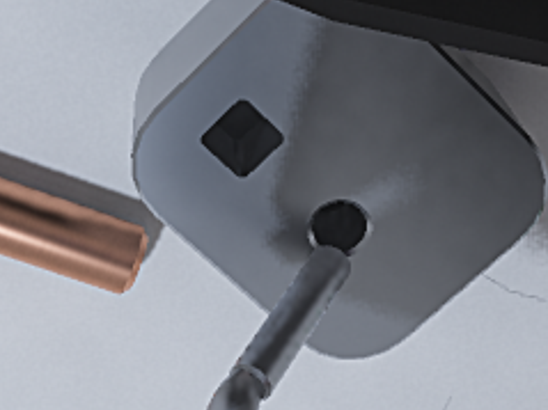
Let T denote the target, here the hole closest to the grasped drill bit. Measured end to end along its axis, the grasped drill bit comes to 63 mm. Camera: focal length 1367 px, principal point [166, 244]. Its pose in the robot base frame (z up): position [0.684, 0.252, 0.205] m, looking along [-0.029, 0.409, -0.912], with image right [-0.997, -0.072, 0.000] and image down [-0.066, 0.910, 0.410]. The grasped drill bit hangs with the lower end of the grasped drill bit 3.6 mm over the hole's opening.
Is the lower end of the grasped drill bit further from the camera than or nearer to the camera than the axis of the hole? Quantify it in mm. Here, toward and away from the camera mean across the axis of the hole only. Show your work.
Leading end at [332, 261], hole at [340, 229]
Gap along the axis ≈ 3.6 mm
Pushed straight in, it lands at [329, 250]
Its miss has a component of 18.0 px further from the camera
Scale that way ≈ 6.36 px/mm
Offset = 18.0 / 6.36 = 2.8 mm
Answer: 2.8 mm further
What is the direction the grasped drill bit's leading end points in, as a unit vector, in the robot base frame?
[-0.45, -0.25, -0.86]
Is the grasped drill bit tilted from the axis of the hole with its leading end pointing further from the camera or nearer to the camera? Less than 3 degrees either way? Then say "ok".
nearer
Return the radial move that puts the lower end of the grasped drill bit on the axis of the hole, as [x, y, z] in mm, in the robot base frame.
[-1.0, -3.4, 0.0]
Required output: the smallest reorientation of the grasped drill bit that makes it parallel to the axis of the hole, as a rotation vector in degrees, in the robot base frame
[15, -27, 0]
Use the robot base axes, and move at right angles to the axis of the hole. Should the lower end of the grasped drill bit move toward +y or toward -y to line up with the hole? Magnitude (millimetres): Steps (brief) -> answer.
Move to the right ≈ 2.2 mm, along [-0.93, -0.36, 0.00]
Move further from the camera ≈ -2.8 mm, along [-0.36, 0.93, 0.00]
y: 2.2 × -0.36 + -2.8 × 0.93 = -3.4 mm
Answer: 3.4 mm -y
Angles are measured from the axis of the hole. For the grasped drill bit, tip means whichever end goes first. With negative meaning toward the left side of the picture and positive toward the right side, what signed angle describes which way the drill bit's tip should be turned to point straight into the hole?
-30°
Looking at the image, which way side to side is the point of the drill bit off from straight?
Right
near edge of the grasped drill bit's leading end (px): [328, 246]
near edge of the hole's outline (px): [333, 204]
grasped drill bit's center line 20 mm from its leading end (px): [274, 346]
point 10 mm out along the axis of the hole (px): [348, 258]
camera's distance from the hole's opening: 19.6 cm
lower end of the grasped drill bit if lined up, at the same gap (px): [342, 239]
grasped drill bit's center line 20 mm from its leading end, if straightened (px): [350, 327]
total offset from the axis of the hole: 3.6 mm
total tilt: 31 degrees
